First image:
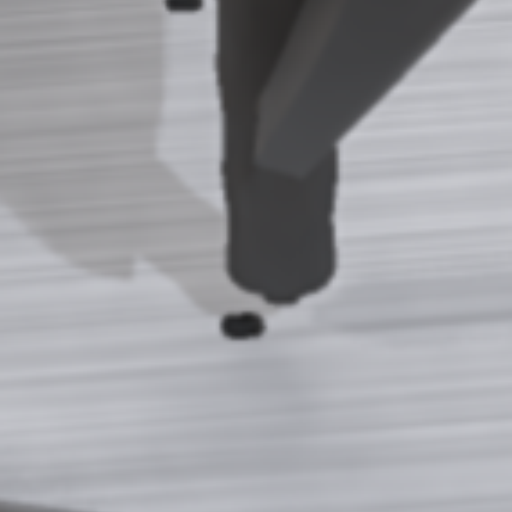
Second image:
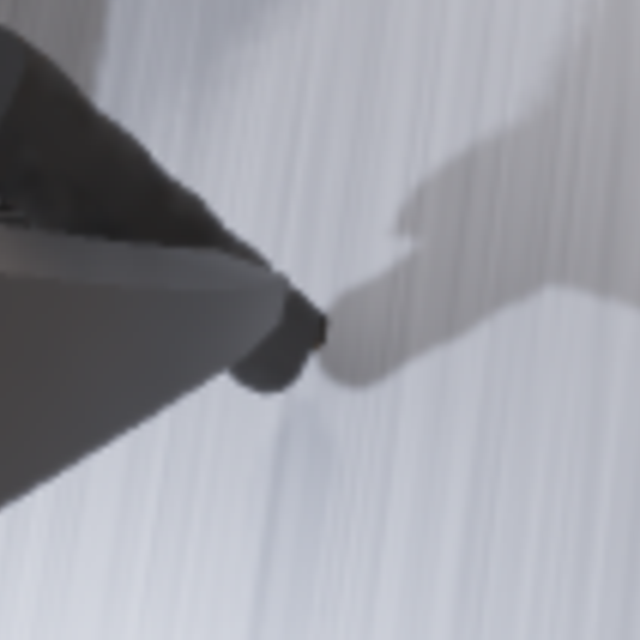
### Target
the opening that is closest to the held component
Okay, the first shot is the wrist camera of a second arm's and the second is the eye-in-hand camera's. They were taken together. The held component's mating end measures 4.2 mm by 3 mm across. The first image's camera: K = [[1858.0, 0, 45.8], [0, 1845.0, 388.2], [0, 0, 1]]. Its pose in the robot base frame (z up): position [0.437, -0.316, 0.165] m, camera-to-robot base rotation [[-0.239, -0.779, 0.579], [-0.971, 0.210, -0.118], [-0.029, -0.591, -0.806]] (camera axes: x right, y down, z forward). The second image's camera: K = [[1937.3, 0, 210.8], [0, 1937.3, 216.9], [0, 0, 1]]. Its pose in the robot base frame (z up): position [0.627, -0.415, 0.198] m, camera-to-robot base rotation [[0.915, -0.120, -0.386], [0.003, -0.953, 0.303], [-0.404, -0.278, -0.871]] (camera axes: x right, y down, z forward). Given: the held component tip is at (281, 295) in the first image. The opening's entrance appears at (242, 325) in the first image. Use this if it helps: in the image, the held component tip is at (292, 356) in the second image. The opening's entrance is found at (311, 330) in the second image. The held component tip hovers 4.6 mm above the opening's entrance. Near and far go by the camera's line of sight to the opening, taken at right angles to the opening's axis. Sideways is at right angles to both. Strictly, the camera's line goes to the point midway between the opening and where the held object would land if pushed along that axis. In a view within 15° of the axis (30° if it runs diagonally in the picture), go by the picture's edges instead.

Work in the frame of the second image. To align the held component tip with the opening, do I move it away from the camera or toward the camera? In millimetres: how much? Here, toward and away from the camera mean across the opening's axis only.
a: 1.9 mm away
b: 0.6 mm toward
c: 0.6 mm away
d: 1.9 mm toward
a
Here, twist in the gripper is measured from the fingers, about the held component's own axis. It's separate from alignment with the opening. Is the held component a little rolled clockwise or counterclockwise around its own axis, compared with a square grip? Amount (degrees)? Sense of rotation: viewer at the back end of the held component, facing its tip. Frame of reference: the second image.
Unclear from this view: probably between 14 deg clockwise and 14 deg counterclockwise. A closer look or another angle would help.
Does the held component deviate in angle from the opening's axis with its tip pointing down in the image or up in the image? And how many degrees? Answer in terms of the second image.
down, 4 deg
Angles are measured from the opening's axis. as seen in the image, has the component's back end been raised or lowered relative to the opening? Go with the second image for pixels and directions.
it's been raised.
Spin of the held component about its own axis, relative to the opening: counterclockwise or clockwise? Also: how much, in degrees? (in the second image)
Unclear from this view: probably between 38 deg clockwise and 9 deg clockwise. A closer look or another angle would help.
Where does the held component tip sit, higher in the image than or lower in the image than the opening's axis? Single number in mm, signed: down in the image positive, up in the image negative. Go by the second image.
3.5
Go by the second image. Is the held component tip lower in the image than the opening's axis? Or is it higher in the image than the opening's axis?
lower
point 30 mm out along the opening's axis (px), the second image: (198, 259)
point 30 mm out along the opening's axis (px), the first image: (260, 133)
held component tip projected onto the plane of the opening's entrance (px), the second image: (307, 365)
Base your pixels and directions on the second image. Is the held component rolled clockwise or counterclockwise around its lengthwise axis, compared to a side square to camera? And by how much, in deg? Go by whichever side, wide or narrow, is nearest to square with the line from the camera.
Hard to tell from this view: probably between 10 deg clockwise and 31 deg counterclockwise. I'd look again from closer, or from another side.
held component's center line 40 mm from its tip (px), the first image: (277, 18)
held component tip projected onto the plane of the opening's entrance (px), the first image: (278, 321)
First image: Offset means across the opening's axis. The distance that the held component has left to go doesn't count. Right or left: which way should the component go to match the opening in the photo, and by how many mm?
Left, 3.8 mm
